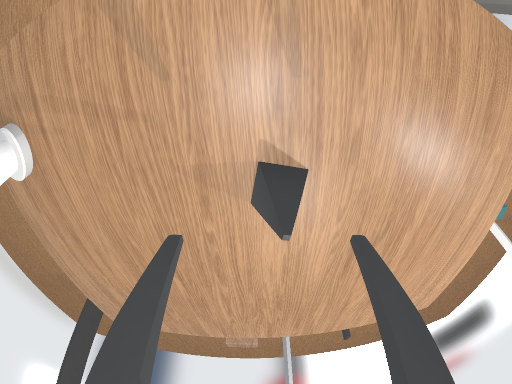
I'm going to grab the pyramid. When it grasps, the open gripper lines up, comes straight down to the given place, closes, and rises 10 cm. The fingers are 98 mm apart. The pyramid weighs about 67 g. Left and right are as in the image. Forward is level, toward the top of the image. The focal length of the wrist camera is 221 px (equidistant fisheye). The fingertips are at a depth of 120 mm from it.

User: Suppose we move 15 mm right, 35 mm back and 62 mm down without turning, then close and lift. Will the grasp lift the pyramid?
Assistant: Yes.

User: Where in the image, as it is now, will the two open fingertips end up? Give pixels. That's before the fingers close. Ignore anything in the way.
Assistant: (224, 215) and (333, 215)
